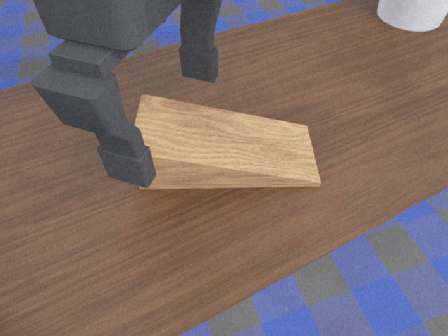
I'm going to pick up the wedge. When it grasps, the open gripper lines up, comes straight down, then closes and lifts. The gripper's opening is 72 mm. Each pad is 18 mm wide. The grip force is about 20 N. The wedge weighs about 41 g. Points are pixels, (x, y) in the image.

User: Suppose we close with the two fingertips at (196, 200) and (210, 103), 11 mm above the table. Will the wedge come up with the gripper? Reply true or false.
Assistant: true
